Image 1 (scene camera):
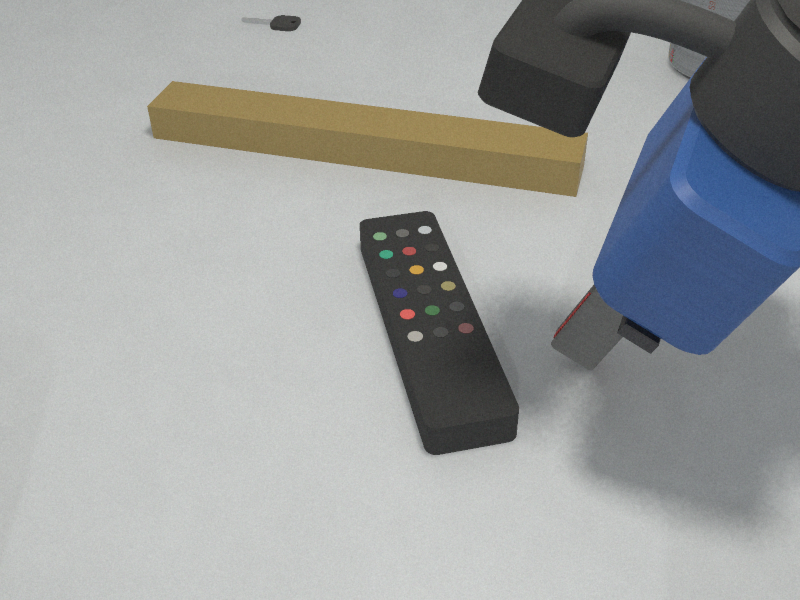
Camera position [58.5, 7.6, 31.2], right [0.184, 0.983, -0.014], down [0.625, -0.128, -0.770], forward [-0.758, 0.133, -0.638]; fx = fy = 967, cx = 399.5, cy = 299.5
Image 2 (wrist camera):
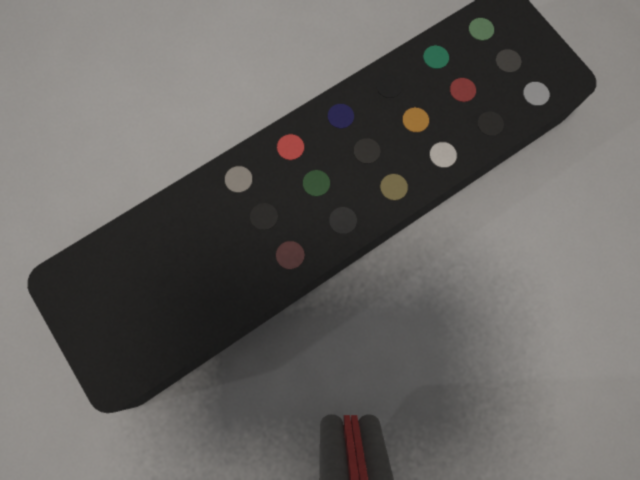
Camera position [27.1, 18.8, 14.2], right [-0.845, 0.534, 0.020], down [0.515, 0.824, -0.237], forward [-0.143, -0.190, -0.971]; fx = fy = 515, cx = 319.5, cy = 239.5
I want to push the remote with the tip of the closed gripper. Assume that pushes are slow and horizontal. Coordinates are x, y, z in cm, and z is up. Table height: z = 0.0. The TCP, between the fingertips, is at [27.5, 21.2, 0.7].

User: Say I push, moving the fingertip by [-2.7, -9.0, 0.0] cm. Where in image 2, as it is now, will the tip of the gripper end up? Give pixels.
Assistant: [254, 118]

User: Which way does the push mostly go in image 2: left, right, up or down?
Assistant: up

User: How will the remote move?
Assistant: It slides, and turns clockwise by about 40° (seen from above).
